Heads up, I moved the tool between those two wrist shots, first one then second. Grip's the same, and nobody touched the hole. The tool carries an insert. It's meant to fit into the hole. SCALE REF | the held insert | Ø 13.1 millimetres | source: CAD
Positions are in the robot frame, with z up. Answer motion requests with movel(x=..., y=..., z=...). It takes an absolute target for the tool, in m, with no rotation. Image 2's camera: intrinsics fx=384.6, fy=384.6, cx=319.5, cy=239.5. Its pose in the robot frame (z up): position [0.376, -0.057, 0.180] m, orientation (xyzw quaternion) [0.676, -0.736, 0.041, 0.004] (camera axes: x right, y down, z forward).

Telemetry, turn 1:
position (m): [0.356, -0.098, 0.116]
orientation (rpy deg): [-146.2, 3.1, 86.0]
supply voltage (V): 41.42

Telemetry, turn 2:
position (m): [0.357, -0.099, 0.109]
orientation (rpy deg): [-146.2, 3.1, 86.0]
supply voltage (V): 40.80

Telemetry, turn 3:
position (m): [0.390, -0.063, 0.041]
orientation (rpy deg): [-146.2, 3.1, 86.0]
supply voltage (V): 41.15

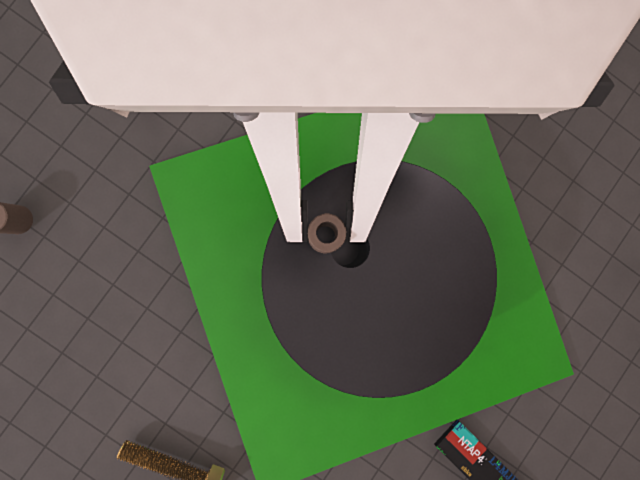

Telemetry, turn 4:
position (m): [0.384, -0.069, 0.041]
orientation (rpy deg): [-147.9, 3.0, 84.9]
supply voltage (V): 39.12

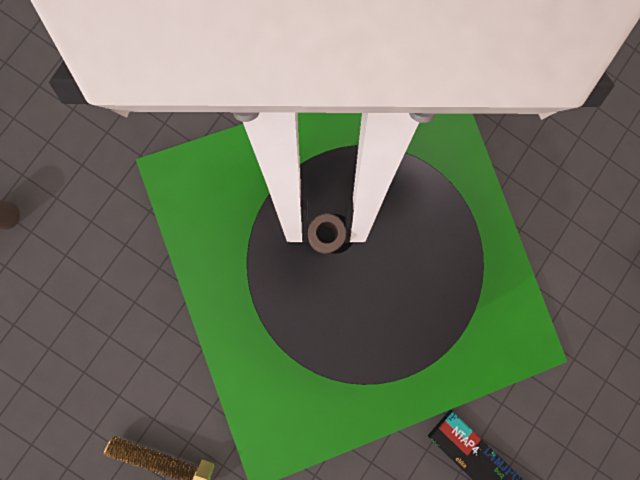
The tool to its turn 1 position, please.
movel(x=0.356, y=-0.098, z=0.116)
